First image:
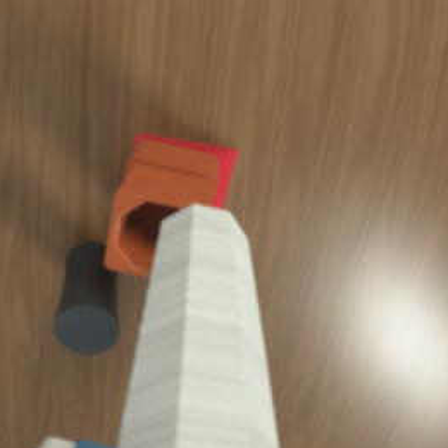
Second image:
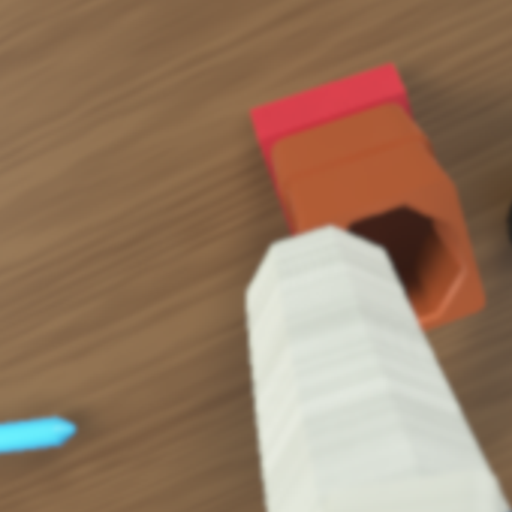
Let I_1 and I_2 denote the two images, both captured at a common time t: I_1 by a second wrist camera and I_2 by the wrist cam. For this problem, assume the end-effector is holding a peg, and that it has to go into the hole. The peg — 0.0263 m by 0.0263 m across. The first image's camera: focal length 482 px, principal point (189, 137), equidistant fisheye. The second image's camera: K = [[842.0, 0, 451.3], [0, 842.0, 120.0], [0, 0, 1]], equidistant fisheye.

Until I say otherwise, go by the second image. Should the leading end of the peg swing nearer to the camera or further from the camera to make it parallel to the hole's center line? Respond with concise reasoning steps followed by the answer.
If it were straight, the peg would be seen about 29° from end-on
It's seen about 27° from end-on
Its back end leans 29 - 27 = 2° nearer to the camera, so its leading end points further from the camera
Answer: Nearer

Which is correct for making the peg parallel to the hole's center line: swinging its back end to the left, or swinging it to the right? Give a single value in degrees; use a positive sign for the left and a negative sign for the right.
-1

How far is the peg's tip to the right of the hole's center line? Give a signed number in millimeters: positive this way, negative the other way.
-15.7

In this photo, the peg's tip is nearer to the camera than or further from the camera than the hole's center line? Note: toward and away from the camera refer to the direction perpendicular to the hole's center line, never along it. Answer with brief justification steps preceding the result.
The second image: leading end at (322, 294), hole at (397, 271)
The first image: leading end at (201, 244), hole at (155, 239)
Let g be the gap along the axis, d the offset away from the second image's camera, and s the offset to the right in the second image
s ≈ -15.7 mm
In the second image it looks -2.1 mm out along the axis: 0.49 g + 0.87 d + 0.07 s = -2.1
In the first image it looks 13.8 mm across the axis (right is positive): -0.99 d + 0.12 s = 13.8
Solving: g = 26.1 mm, d = -15.8 mm
Answer: Nearer
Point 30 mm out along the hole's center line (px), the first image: (142, 284)
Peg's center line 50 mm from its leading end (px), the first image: (197, 351)
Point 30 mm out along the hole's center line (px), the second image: (431, 339)
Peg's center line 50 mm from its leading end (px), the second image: (368, 457)
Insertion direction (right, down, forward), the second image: [-0.28, -0.28, 0.92]
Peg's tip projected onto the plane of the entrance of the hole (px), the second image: (305, 238)
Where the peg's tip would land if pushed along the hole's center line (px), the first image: (204, 209)

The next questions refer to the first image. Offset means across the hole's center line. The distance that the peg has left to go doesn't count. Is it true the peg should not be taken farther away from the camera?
No

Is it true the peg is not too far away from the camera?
Yes
